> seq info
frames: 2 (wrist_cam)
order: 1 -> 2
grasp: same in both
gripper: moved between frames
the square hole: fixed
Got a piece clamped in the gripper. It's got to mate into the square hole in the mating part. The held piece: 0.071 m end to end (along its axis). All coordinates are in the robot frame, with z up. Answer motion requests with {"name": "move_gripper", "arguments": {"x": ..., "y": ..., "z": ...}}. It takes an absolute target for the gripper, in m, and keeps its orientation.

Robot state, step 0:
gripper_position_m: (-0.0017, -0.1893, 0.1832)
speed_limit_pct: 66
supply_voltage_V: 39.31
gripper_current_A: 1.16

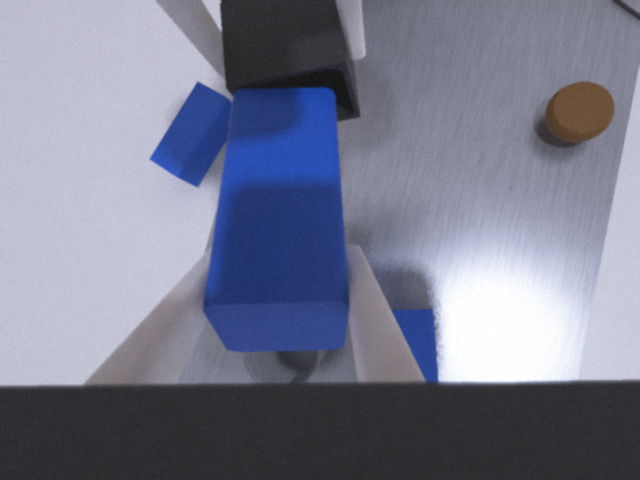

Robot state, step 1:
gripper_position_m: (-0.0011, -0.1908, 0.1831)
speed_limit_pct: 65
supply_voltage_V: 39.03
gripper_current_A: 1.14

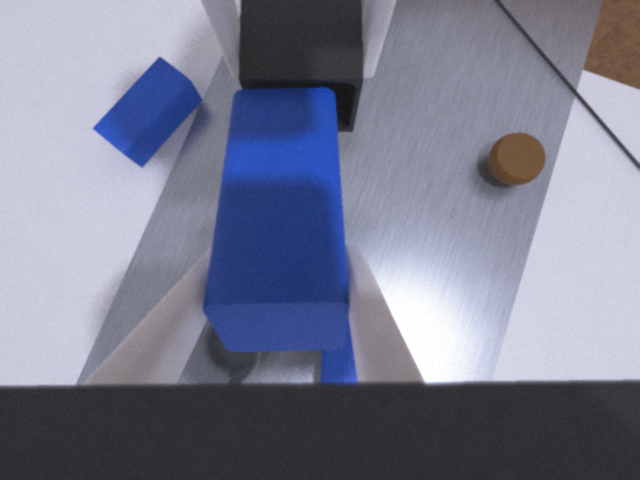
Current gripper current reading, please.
1.14 A
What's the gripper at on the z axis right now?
0.1831 m
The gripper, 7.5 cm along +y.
{"name": "move_gripper", "arguments": {"x": -0.0011, "y": -0.1158, "z": 0.1831}}
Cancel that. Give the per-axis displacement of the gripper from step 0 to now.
(0.0006, -0.0015, -0.0001)
